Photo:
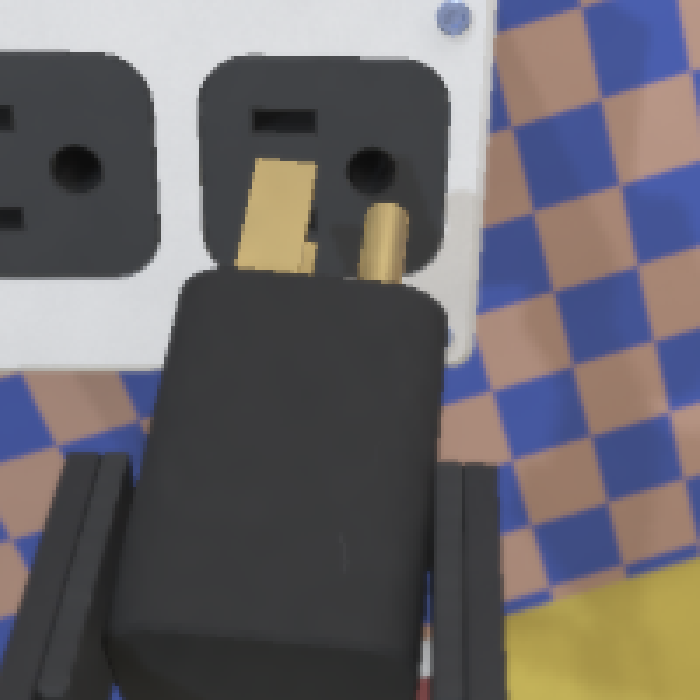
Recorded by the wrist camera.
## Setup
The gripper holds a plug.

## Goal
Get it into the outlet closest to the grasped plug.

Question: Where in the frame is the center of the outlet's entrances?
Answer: [325, 172]
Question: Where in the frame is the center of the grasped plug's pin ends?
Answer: [334, 208]
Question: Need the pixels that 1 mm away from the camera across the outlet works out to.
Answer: 7.7
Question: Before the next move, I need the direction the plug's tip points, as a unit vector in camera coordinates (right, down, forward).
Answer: [0.07, -0.83, 0.56]
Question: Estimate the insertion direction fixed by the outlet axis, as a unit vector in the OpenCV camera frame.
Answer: [-0.12, -0.46, 0.88]
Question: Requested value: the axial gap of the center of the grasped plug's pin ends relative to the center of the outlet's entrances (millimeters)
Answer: 22.6 mm
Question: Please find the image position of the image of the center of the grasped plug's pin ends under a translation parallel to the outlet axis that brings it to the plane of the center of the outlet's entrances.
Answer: [324, 150]
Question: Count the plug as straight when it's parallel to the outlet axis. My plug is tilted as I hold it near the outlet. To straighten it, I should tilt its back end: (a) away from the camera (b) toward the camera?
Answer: b
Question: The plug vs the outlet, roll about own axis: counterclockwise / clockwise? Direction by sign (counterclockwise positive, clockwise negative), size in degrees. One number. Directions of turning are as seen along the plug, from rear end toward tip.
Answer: -1
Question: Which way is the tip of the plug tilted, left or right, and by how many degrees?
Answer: Right, 14 degrees
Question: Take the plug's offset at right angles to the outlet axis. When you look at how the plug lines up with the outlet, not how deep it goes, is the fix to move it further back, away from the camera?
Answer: Yes
